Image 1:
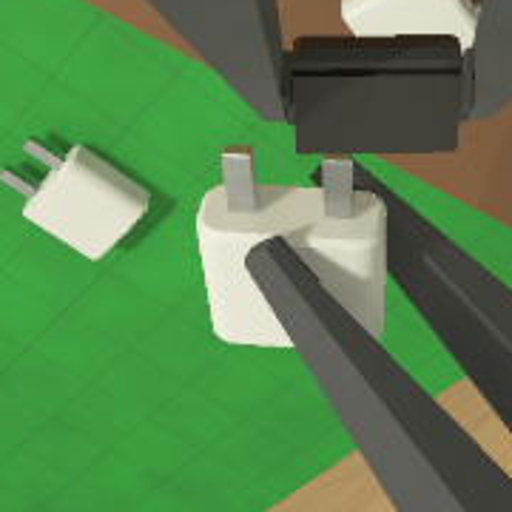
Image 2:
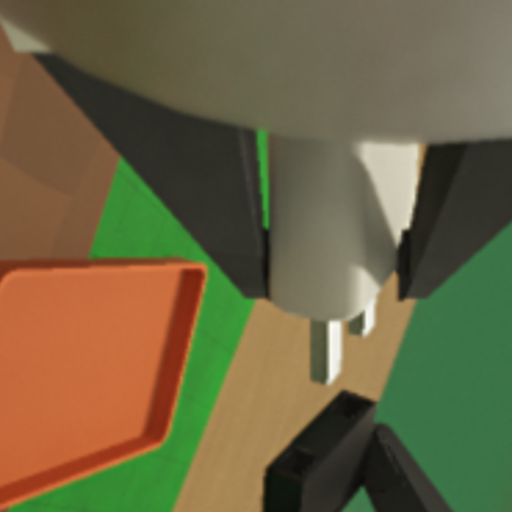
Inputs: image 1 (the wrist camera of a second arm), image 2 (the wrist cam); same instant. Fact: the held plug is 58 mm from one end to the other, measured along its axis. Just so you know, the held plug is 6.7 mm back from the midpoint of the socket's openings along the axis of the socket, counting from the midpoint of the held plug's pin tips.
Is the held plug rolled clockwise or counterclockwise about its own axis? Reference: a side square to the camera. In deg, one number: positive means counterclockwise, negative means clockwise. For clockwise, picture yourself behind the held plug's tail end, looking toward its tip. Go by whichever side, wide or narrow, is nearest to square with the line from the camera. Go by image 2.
-20
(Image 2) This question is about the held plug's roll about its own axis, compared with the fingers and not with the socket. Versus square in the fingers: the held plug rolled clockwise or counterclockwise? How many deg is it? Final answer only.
22° clockwise
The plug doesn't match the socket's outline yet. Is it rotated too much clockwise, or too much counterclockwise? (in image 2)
It's rotated too much counterclockwise.
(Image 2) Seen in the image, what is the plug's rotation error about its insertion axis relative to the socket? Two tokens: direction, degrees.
anticlockwise 6
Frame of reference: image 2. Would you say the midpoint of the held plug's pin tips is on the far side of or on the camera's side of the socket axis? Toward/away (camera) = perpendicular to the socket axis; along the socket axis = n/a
Far side
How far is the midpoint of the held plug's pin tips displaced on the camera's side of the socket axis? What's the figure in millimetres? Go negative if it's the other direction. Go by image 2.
-19.8
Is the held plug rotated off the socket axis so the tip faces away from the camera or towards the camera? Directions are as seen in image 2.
Towards
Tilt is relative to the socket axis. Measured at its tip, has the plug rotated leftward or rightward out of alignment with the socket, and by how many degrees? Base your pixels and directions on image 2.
Rightward, 5°
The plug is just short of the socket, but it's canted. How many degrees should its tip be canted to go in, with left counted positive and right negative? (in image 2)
+5°
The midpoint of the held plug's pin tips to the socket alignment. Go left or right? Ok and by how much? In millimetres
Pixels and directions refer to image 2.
2.1 mm left
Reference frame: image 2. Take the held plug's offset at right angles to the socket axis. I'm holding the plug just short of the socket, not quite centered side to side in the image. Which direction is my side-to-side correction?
Leftward.
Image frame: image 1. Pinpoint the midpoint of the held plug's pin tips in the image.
x=287, y=152
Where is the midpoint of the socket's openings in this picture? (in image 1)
x=375, y=142
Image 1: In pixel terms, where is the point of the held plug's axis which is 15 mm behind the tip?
x=290, y=201
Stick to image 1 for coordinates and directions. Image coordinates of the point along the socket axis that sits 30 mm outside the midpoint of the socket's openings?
x=374, y=250
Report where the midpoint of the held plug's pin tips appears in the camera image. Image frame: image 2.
x=343, y=353
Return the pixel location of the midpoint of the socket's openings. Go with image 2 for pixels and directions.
x=324, y=431
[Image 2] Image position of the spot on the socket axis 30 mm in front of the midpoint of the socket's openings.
x=339, y=299
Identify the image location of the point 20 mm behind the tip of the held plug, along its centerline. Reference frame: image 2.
x=345, y=267
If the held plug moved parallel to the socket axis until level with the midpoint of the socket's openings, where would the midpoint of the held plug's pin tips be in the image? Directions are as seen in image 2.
x=340, y=379
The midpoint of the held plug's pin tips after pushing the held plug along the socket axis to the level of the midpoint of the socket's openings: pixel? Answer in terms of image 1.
x=285, y=127
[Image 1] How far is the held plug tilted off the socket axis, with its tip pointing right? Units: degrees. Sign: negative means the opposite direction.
0
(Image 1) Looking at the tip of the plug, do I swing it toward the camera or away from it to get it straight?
Away
